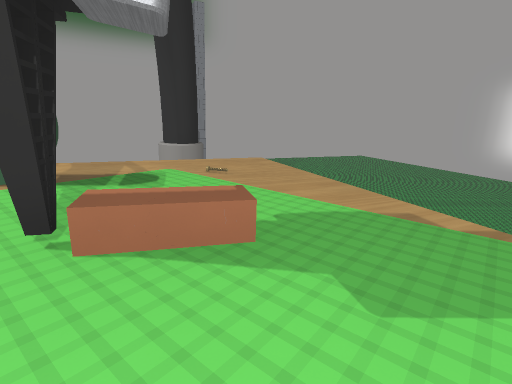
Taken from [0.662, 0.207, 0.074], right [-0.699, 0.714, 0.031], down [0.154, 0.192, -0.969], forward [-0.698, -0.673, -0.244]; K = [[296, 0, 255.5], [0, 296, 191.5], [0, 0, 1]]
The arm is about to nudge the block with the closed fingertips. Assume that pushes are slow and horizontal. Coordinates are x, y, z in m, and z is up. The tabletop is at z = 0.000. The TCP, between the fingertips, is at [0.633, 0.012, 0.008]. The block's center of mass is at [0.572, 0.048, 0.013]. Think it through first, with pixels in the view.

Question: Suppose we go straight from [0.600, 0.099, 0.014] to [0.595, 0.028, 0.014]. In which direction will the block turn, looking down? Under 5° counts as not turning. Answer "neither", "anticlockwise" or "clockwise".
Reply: Center of mass: [170, 215]
Path: [174, 255] to [120, 214]
Looking along the push, its line passes 0.024 m left of the center of mass.
Pushing on the left turns it clockwise.
Answer: clockwise
